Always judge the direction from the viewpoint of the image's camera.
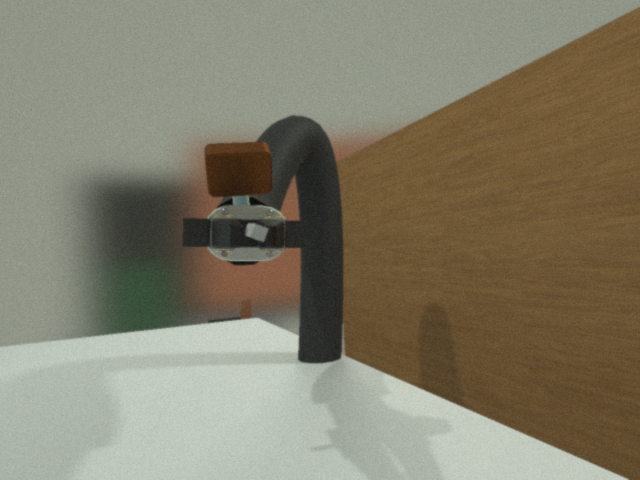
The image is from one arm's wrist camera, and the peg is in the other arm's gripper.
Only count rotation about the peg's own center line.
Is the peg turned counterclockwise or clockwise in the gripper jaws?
clockwise

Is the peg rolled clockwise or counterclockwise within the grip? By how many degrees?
clockwise, 19°
